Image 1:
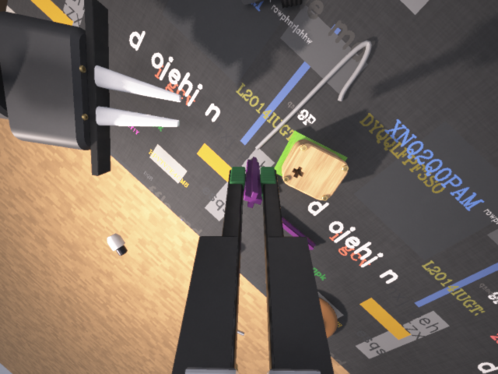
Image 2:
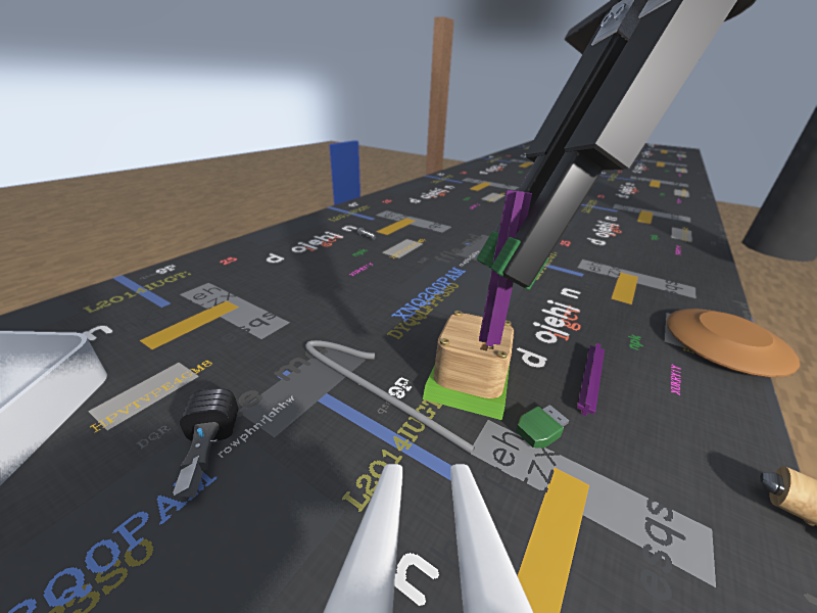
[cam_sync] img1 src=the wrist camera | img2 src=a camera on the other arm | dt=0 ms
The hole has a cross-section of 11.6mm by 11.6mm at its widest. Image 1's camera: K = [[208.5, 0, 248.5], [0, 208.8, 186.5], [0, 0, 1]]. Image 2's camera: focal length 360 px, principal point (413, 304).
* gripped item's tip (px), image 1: (252, 162)
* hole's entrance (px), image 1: (298, 172)
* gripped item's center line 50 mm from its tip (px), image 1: (252, 186)
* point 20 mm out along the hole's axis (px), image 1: (300, 179)
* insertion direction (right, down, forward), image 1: [0.13, -0.36, 0.92]
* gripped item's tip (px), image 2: (489, 342)
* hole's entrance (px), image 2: (484, 345)
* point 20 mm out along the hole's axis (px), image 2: (489, 316)
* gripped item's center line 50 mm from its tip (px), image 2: (510, 237)
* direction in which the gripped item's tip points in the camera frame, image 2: [-0.12, 0.95, 0.30]
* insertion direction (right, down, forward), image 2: [-0.08, 0.91, 0.41]
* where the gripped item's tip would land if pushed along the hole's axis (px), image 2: (480, 388)
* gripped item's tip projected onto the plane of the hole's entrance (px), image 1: (255, 155)
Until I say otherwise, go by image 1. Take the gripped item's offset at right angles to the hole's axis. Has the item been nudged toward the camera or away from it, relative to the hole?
Toward it
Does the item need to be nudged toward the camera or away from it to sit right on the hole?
Away from it
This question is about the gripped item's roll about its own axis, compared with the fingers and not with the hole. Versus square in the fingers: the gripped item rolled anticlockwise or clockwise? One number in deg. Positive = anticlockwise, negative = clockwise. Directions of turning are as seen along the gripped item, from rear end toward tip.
-18
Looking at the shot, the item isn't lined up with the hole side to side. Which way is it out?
Left
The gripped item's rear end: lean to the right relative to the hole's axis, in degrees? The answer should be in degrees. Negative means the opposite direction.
6
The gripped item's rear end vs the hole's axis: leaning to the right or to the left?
right
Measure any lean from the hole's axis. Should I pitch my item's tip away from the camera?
Yes.
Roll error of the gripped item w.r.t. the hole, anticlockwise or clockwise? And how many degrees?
anticlockwise, 7°
